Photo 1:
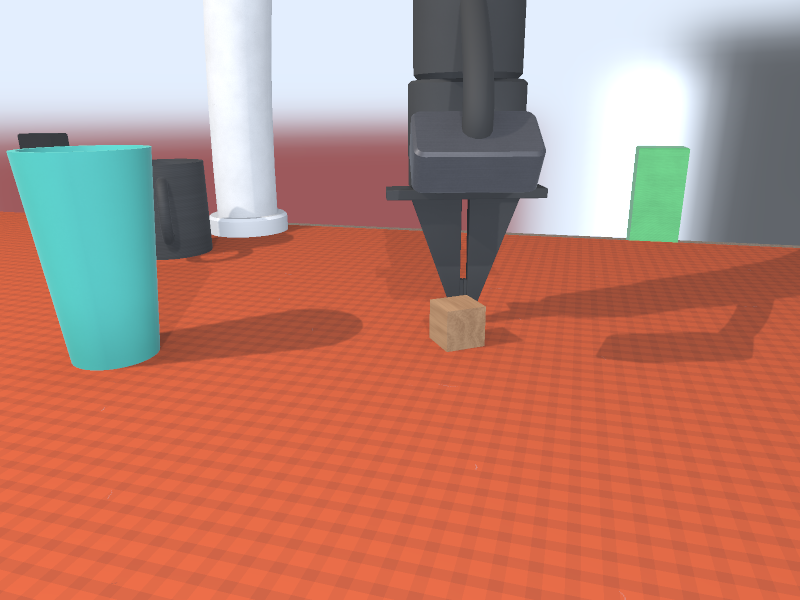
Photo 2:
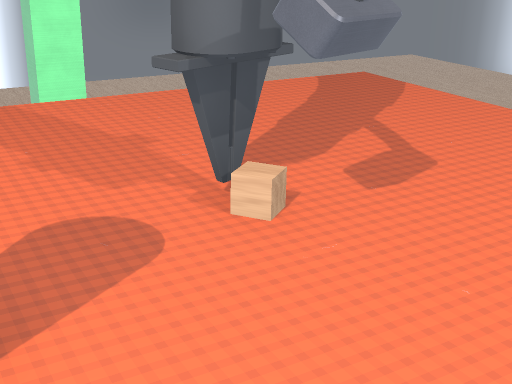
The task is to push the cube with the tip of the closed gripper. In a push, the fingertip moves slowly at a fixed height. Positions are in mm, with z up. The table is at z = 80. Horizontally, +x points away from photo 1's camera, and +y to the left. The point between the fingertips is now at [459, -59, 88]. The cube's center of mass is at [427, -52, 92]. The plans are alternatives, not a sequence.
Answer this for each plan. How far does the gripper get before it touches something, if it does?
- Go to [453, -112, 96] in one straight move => All the way
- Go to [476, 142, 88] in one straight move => About 139 mm
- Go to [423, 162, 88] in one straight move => About 130 mm
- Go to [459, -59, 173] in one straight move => All the way
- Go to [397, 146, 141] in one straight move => About 133 mm
